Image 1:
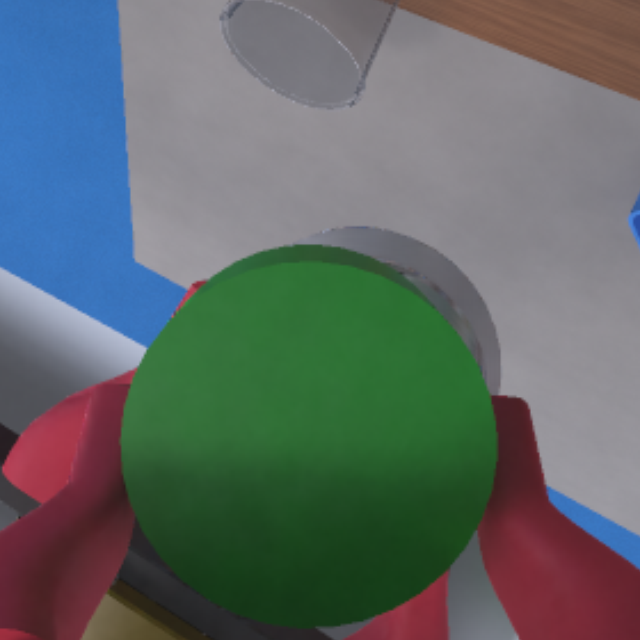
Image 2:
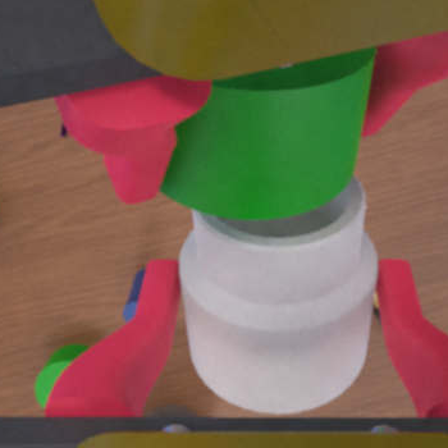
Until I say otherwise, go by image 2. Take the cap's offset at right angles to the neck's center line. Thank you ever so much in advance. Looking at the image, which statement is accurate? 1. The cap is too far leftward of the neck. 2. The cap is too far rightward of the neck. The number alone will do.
1
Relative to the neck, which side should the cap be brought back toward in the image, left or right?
Right
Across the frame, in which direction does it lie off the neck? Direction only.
left
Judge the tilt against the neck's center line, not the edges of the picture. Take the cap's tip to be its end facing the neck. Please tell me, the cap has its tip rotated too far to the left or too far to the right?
Too far to the left.
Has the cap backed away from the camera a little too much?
No
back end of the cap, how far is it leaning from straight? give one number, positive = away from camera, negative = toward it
-2°
